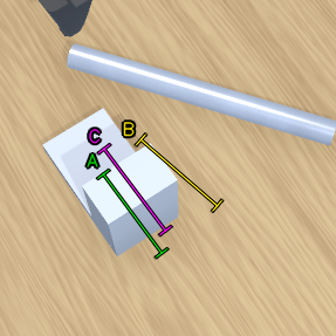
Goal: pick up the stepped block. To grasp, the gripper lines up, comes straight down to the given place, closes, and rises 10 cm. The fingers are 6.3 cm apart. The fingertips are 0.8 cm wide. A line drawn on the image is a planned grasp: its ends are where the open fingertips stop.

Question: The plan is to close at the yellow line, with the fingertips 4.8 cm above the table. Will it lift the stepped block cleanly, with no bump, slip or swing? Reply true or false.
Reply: false
